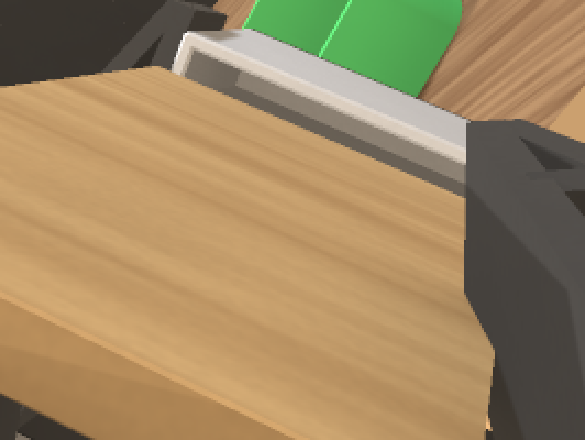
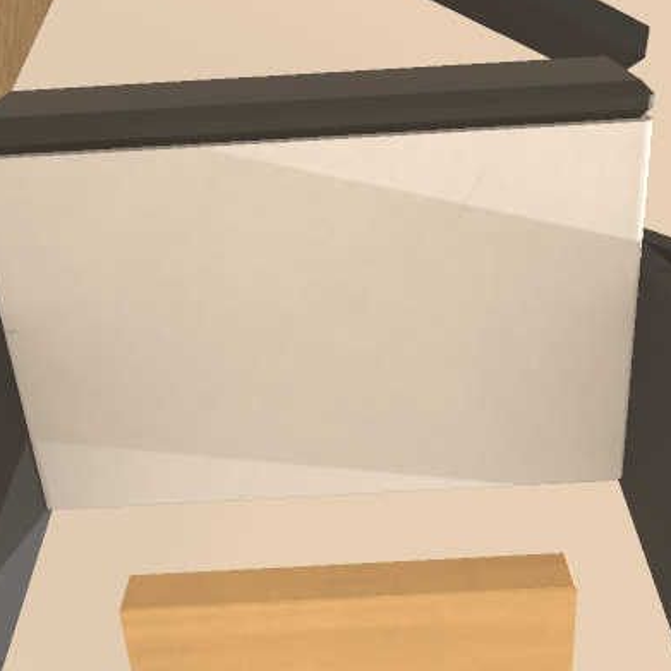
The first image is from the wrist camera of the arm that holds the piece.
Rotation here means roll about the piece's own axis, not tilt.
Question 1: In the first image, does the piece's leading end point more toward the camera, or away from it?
away

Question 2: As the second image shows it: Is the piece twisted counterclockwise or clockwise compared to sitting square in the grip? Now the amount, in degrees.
26° counterclockwise

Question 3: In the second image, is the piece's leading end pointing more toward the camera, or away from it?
toward
